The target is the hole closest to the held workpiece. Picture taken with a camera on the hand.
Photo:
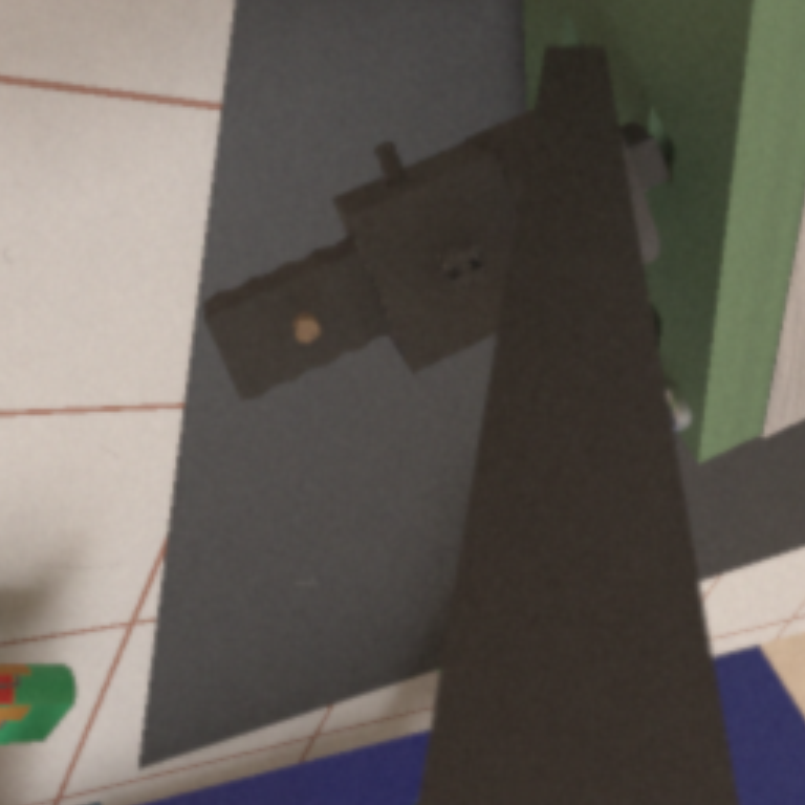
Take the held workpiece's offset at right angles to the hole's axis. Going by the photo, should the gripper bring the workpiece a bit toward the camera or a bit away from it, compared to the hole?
A bit away from the camera, 1.6 mm.
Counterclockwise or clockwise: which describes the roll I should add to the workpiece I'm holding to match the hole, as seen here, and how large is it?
Clockwise, 32°.
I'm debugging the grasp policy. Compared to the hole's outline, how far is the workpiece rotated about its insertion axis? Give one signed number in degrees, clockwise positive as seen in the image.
-32°
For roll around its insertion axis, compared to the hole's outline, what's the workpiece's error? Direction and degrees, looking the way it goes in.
Counterclockwise 32°
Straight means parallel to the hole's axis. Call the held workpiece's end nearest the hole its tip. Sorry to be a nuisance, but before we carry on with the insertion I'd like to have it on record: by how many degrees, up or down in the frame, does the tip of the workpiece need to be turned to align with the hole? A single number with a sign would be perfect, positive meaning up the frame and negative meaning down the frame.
-5°
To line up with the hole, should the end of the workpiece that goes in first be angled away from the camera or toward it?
away
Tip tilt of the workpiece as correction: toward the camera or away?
As correction, the tip should be tilted 4° away from the camera.
